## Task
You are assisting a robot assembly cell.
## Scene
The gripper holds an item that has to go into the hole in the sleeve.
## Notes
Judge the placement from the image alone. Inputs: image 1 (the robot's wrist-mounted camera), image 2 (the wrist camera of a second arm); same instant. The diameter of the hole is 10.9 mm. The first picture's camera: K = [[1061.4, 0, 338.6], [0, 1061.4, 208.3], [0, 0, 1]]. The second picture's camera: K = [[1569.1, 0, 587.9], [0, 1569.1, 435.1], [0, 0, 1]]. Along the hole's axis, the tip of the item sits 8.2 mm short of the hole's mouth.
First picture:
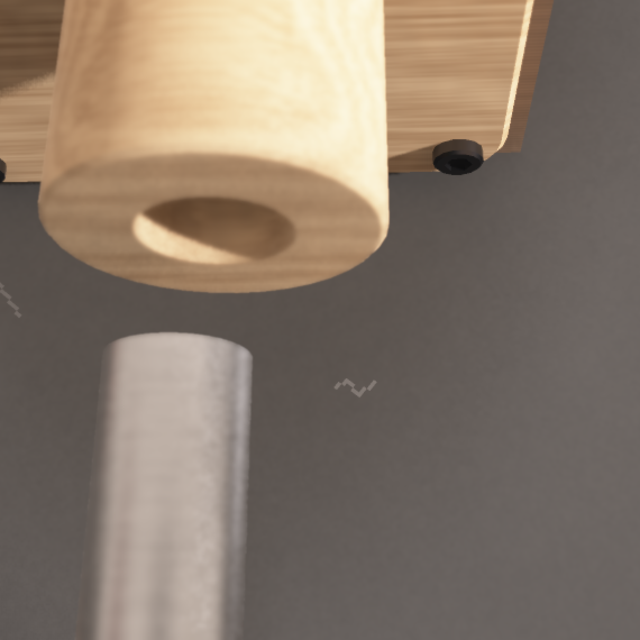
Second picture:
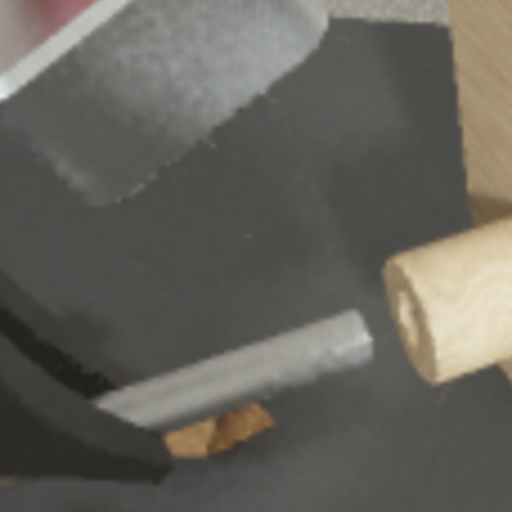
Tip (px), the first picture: (178, 357)
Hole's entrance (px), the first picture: (215, 232)
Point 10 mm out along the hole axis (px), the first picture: (208, 377)
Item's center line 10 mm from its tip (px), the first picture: (168, 515)
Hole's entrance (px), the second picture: (410, 321)
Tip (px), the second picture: (362, 336)
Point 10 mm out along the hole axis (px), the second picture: (356, 340)
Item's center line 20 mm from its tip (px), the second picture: (252, 374)
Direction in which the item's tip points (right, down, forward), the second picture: [0.88, -0.34, 0.32]
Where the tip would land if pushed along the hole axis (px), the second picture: (406, 320)
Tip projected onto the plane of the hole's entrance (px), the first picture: (185, 241)

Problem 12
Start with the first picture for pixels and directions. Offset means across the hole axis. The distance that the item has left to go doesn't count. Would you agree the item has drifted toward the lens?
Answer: No

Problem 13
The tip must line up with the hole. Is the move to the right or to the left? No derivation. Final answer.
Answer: Right

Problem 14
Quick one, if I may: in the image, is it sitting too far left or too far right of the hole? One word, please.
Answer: left

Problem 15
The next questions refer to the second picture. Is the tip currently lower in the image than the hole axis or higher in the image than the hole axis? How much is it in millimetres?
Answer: 0 mm

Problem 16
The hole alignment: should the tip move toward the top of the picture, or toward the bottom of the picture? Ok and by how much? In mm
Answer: 0 mm
